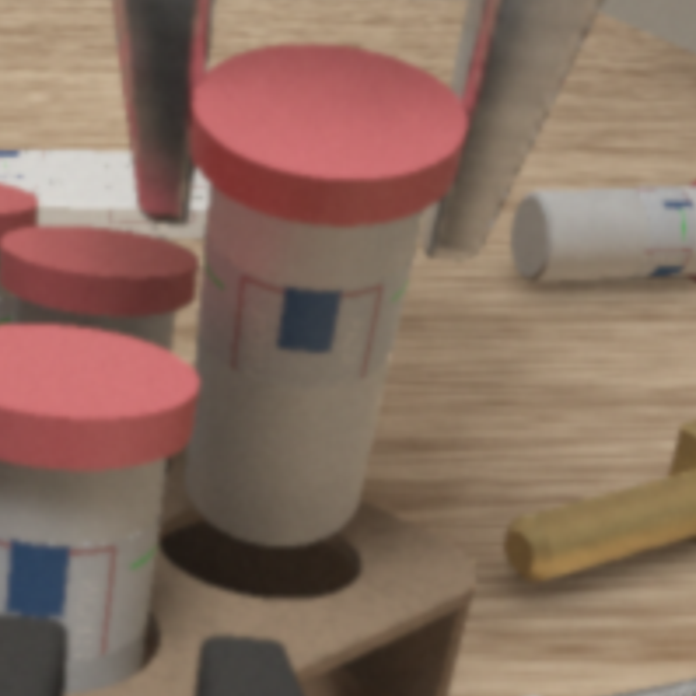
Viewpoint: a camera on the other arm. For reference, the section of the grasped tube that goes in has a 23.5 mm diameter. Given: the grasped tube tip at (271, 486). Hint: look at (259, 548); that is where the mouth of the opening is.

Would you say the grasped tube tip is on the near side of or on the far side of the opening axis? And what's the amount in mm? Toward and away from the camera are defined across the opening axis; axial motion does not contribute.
5.8 mm to the far side
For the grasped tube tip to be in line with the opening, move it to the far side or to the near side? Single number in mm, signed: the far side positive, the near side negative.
-5.8
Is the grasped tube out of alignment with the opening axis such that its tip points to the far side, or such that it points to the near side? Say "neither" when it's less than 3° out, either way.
far side
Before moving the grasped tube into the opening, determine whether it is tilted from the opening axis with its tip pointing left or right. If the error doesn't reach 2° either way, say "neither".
neither
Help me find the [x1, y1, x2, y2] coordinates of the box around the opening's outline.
[157, 504, 362, 600]
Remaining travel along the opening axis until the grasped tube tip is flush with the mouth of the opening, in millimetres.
6.7 mm
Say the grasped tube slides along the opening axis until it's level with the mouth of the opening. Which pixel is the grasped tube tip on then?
(264, 530)
